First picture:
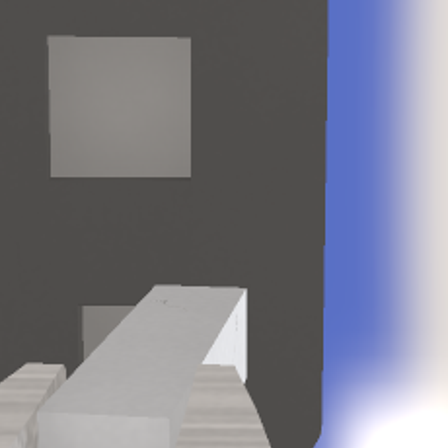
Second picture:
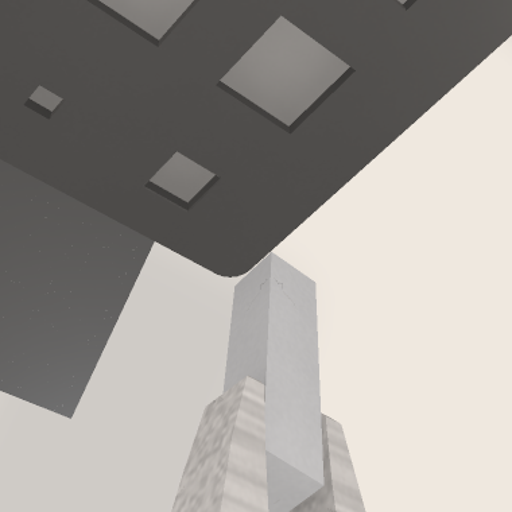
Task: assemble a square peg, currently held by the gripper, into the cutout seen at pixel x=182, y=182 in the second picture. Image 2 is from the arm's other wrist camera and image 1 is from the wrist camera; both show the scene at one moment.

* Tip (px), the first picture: (201, 331)
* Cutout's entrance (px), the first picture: (121, 346)
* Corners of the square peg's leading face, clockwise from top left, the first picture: (155, 284), (246, 288), (246, 377), (157, 373)
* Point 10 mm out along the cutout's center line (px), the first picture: (109, 376)
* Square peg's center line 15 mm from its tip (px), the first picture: (164, 386)
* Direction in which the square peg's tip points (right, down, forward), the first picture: [0.11, -0.12, 0.99]
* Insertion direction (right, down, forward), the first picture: [-0.04, -0.13, 0.99]
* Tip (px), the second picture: (275, 284)
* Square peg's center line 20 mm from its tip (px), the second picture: (271, 395)
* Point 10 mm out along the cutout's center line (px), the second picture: (179, 220)
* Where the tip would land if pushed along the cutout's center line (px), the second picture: (264, 175)
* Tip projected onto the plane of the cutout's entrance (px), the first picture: (212, 263)
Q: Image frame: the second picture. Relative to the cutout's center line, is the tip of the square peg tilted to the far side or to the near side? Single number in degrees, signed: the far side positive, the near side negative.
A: 6
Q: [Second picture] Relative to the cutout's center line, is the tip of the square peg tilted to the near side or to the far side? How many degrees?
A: 6° to the far side
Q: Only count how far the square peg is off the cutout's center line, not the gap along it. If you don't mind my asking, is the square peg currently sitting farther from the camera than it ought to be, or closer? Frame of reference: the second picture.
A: closer
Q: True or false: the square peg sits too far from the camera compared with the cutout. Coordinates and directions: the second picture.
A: False
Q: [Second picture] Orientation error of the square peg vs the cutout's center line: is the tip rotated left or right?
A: Right
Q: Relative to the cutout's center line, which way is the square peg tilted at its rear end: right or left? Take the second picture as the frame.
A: Left
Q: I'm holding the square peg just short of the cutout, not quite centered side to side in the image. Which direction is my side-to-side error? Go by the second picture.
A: Rightward.
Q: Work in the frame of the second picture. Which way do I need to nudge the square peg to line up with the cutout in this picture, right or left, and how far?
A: Left, 15.7 mm
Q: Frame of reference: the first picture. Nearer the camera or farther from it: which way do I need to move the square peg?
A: Farther from it.
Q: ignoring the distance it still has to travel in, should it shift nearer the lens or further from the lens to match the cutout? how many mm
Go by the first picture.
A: further from the lens, 13.5 mm
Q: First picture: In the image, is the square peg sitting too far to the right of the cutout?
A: Yes
